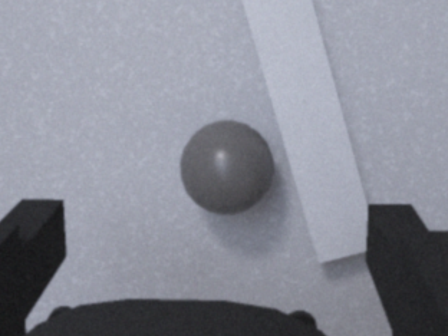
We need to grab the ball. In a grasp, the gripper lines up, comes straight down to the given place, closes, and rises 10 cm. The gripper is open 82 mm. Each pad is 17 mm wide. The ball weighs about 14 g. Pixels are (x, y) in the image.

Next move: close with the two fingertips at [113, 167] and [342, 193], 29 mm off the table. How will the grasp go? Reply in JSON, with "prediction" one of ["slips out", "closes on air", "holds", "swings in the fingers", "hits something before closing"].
{"prediction": "slips out"}
